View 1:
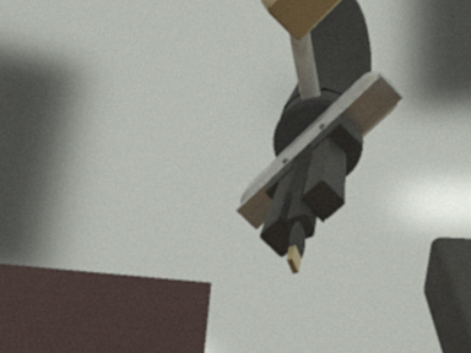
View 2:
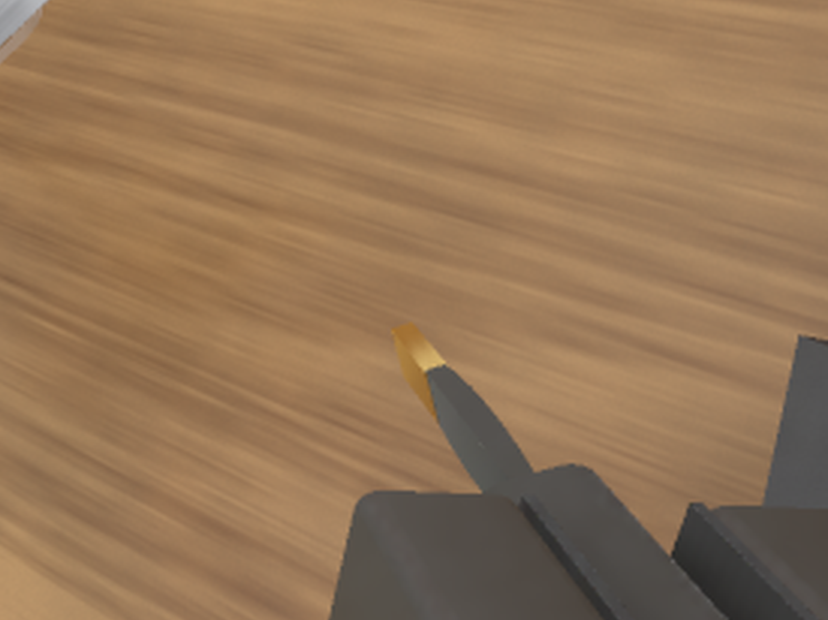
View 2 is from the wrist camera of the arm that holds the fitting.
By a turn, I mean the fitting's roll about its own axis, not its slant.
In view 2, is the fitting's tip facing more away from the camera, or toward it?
away
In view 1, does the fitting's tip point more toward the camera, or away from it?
toward
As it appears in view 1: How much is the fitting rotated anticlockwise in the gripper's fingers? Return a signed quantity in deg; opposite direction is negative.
-23.0
